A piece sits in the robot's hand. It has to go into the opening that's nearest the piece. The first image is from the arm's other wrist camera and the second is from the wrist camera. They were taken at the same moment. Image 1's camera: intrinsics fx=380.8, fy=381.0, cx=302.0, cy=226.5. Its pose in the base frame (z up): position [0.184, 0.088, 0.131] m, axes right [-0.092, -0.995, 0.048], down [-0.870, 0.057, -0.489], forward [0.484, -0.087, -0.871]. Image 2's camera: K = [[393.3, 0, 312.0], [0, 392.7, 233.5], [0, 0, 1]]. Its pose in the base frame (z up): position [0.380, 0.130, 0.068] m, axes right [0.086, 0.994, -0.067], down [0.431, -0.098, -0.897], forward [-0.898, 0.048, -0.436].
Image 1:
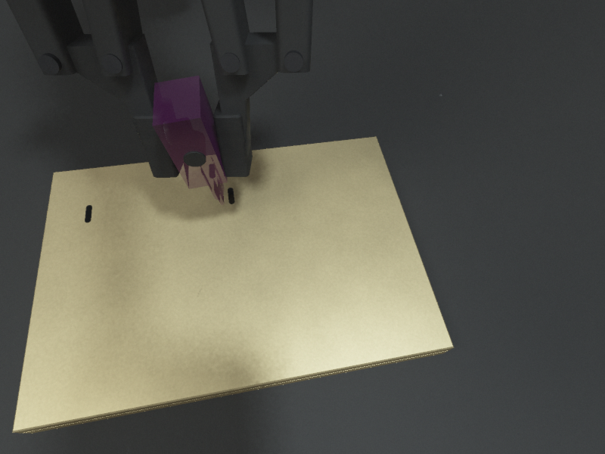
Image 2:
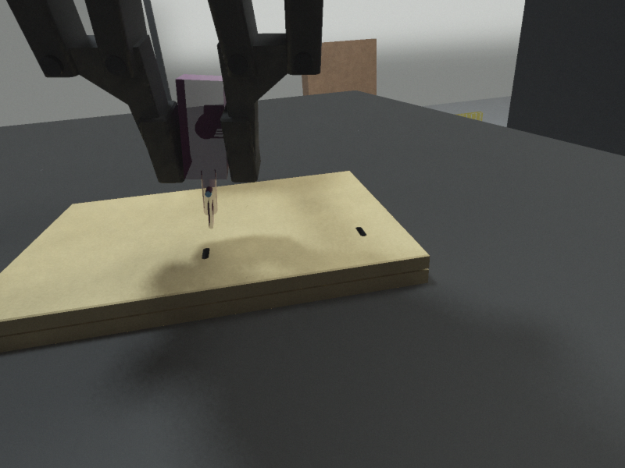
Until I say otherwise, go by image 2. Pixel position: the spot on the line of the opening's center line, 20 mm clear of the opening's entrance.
(193, 194)
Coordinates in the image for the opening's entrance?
(205, 253)
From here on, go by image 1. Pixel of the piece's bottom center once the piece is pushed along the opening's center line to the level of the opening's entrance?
(224, 208)
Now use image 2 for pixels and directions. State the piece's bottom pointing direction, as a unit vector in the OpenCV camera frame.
[-0.05, 0.90, 0.44]
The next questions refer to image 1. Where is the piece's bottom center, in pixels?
(221, 197)
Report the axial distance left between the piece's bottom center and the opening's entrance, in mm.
7
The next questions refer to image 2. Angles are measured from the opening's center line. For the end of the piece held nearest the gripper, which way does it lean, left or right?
right
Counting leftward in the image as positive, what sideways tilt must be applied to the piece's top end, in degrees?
7°
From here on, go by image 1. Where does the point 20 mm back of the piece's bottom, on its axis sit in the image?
(205, 161)
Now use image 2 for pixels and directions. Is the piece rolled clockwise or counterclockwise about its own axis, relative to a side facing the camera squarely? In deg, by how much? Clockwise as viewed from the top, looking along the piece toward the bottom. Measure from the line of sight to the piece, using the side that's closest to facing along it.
6° clockwise
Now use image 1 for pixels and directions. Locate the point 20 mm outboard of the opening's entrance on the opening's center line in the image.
(224, 162)
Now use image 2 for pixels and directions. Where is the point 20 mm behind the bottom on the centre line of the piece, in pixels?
(207, 164)
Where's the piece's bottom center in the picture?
(211, 224)
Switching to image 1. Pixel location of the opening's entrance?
(231, 195)
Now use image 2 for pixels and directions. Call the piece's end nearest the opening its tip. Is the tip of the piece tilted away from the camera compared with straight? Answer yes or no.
yes
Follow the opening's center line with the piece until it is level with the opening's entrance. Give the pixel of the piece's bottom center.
(215, 244)
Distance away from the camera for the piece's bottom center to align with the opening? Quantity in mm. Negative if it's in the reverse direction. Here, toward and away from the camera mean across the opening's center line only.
-5
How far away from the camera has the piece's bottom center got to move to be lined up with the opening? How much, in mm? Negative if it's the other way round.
-5
